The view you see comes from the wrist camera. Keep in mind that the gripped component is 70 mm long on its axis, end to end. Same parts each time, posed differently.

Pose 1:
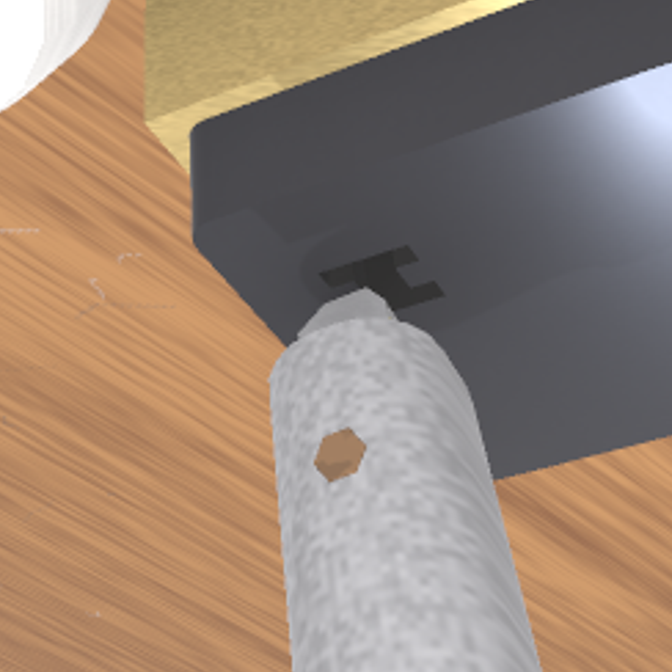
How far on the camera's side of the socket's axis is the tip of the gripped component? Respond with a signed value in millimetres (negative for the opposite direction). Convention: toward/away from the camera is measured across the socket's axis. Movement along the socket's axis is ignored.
-2.4
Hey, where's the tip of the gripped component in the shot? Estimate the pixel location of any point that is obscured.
(355, 310)
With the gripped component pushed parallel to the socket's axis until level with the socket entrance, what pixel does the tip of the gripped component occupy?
(354, 303)

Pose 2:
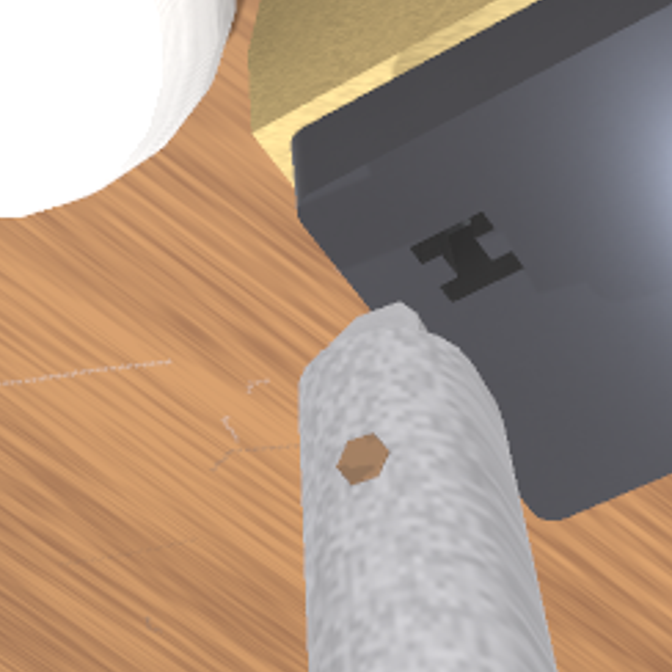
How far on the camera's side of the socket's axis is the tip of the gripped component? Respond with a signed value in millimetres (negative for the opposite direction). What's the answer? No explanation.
8.0
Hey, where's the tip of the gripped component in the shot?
(388, 325)
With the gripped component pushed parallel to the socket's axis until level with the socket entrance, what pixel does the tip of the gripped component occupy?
(368, 206)

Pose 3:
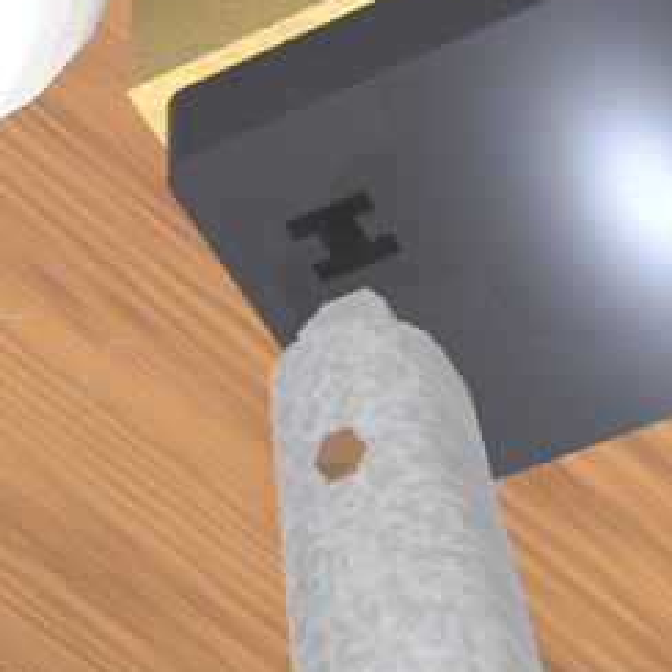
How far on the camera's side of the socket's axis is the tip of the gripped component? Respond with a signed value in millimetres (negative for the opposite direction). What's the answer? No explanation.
0.0
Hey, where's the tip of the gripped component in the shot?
(355, 310)
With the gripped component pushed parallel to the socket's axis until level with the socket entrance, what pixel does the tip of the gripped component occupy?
(343, 237)

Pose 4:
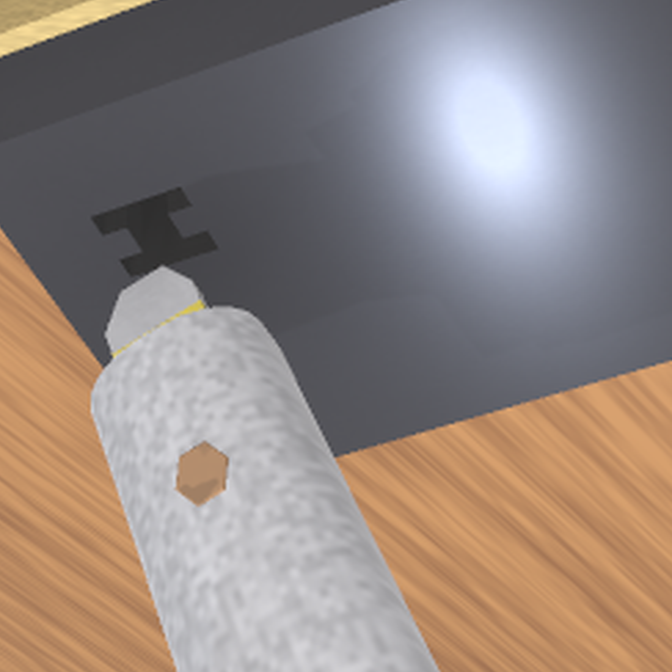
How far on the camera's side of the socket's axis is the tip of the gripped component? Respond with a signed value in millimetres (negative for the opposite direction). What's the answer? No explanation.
-2.9
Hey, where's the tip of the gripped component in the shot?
(151, 290)
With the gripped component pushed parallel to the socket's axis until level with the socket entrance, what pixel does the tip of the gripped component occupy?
(149, 257)

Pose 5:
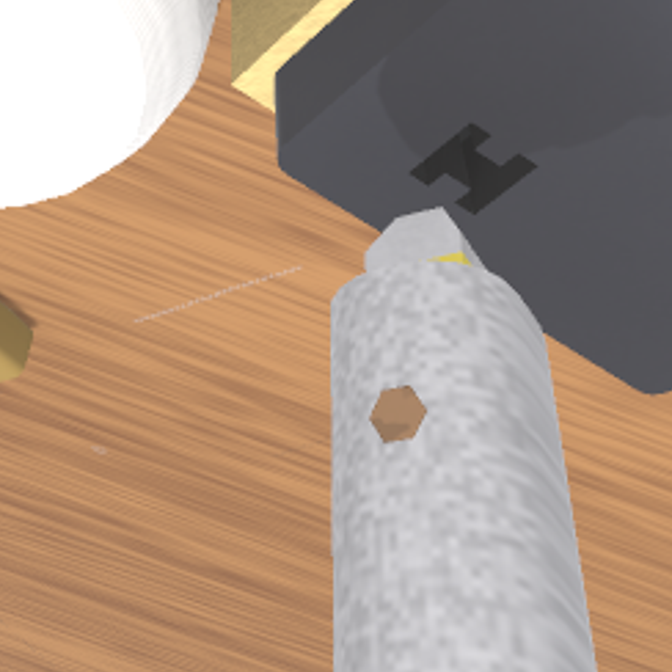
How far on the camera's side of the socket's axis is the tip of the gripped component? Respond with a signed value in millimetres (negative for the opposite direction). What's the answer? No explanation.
5.6
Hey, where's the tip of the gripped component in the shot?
(428, 226)
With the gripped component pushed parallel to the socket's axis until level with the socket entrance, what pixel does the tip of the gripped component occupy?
(412, 131)

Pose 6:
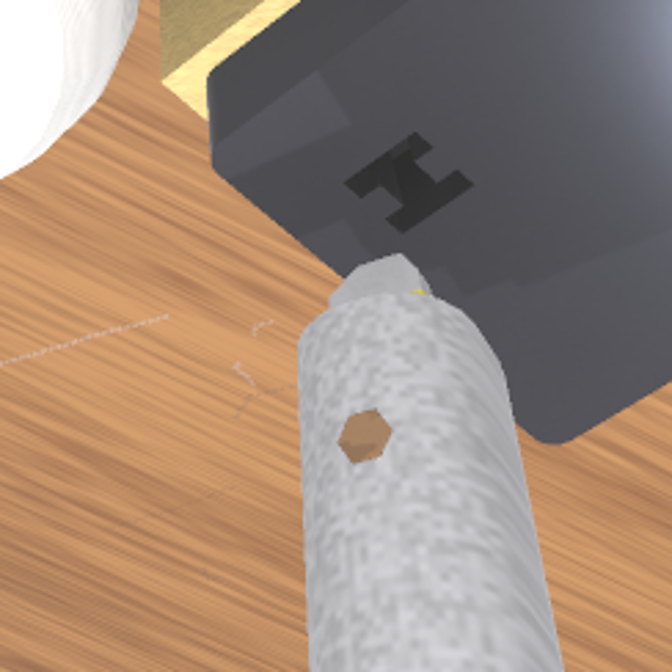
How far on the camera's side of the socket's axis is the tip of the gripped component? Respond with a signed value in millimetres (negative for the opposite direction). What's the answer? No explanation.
-3.3
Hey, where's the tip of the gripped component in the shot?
(389, 274)
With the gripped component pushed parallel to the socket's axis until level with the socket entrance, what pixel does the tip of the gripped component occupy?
(376, 219)

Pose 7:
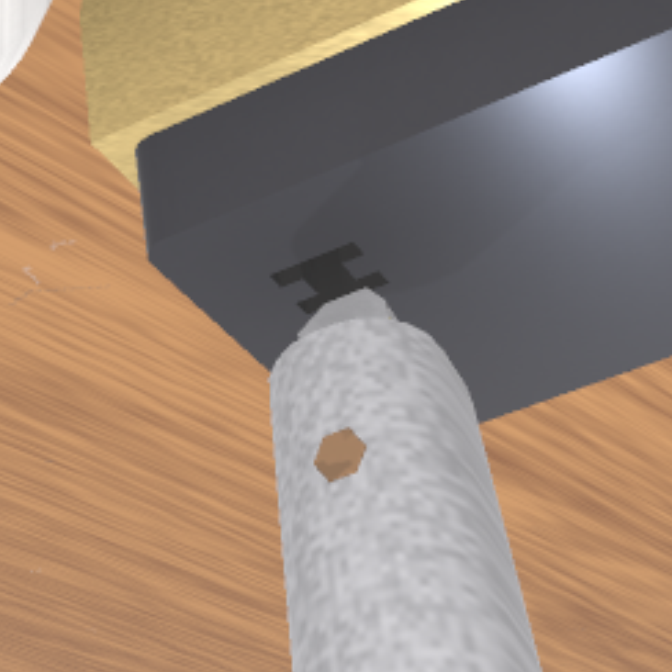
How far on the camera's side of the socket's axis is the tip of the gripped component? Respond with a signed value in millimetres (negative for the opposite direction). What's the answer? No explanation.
0.4
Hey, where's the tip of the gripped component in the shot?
(355, 310)
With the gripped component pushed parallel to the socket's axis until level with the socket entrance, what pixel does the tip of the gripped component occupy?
(346, 273)

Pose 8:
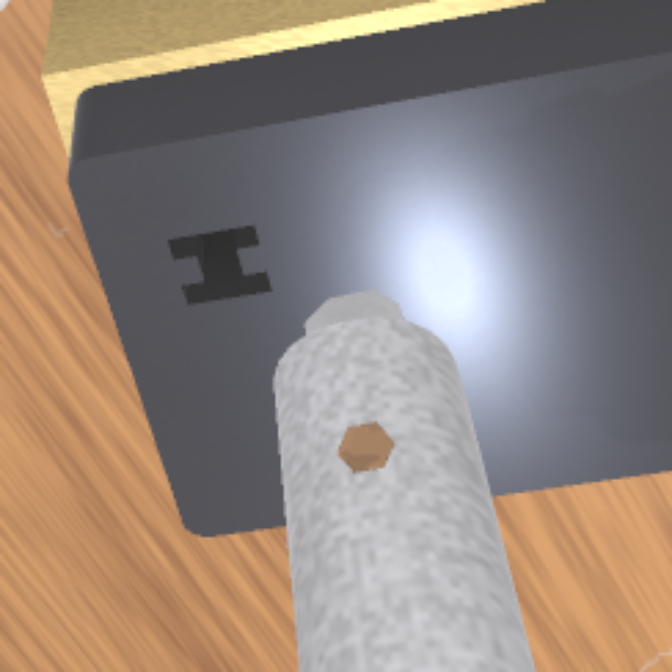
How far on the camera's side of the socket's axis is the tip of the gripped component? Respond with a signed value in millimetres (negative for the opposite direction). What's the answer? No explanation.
1.8
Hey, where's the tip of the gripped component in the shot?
(356, 310)
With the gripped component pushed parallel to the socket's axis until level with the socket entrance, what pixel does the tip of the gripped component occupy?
(344, 240)
